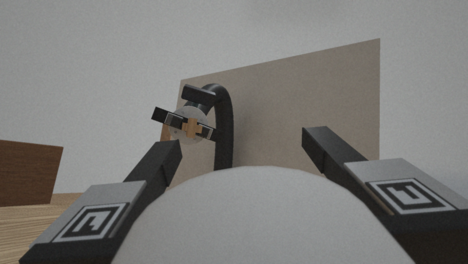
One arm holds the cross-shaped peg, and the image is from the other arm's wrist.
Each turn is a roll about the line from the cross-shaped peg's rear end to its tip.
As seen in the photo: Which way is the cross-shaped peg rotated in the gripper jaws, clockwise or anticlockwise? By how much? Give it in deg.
11.3 degrees anticlockwise
